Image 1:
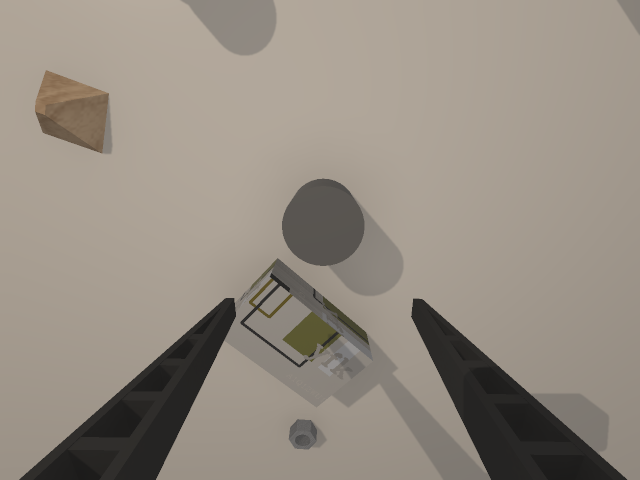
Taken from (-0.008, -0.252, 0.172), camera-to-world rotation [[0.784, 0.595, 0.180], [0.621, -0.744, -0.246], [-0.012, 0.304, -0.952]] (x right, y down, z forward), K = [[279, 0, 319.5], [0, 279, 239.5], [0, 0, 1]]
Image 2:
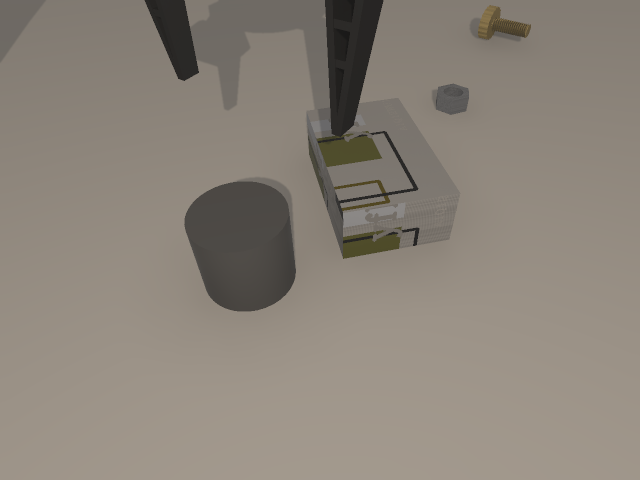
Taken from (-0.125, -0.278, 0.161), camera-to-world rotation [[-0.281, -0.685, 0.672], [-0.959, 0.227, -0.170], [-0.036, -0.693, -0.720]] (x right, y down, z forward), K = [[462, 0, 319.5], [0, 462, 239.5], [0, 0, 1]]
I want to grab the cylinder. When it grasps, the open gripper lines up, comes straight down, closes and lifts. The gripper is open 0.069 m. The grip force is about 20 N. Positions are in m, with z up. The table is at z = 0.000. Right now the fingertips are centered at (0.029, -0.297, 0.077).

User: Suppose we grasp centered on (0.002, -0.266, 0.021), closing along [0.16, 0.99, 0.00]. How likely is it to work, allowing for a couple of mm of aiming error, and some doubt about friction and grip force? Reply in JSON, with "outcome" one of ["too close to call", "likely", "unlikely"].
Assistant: {"outcome": "unlikely"}
